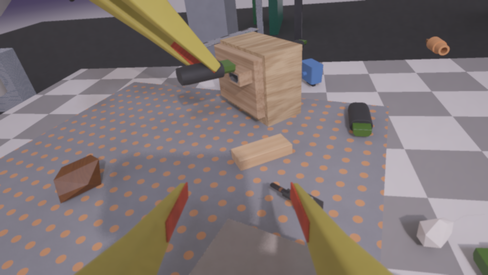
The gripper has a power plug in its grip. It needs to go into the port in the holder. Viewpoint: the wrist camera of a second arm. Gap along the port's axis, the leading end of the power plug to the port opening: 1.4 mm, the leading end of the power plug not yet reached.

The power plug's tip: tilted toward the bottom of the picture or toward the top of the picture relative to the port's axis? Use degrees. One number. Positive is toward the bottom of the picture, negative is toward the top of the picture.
4

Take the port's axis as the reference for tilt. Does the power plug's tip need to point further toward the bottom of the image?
No

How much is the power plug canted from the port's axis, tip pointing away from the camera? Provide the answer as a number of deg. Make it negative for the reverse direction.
-3

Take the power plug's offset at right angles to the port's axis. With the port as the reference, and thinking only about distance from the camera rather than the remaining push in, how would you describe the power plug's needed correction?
Further from the camera

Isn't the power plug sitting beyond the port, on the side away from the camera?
No
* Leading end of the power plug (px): (231, 65)
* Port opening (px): (233, 77)
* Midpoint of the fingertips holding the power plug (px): (212, 72)
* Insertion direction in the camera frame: [0.84, -0.36, 0.42]
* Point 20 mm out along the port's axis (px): (214, 83)
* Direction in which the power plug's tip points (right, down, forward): [0.88, -0.28, 0.38]
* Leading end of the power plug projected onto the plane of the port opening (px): (233, 65)
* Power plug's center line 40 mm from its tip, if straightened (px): (191, 77)
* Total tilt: 5°
